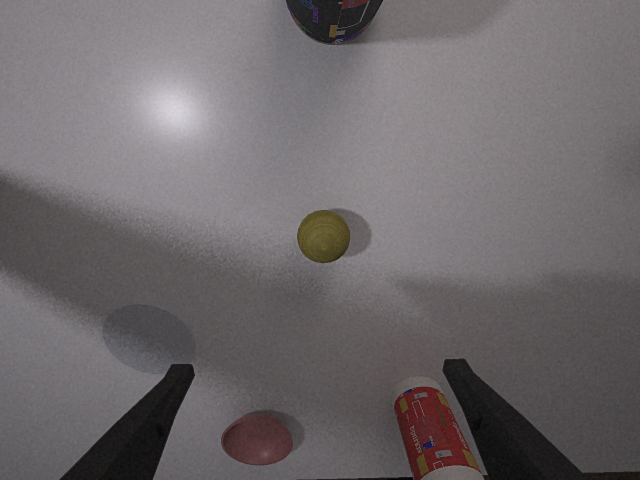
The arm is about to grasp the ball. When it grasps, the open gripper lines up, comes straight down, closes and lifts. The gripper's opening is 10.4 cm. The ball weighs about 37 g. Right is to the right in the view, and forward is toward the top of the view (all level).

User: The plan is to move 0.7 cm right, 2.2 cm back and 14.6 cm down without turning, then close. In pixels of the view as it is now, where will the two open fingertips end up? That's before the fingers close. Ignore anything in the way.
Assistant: [269, 260] and [380, 258]

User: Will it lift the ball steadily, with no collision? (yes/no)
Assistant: no
